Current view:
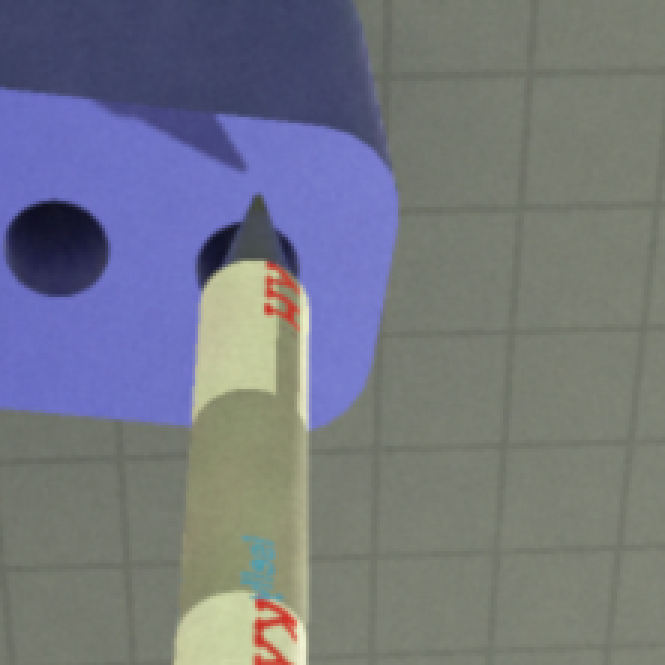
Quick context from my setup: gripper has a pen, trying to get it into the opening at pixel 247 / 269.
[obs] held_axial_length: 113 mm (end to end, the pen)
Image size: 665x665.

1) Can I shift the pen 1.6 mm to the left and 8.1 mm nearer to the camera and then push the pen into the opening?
Not yet. That move goes the wrong way. Swing the pen's rear end 4° to the right and 3° nearer to the camera, pivoting on its leading end. Shift the pen 1.6 mm to the left and 8.1 mm further from the camera. Then push it straight in.
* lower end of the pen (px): (258, 198)
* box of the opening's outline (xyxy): [195, 221, 299, 316]
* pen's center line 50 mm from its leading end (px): (244, 550)
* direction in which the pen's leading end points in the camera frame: [0.00, -0.69, 0.72]
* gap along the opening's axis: 2.8 mm
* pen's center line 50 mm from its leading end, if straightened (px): (291, 518)
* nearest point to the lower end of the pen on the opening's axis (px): (248, 283)
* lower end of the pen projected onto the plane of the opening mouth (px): (256, 183)
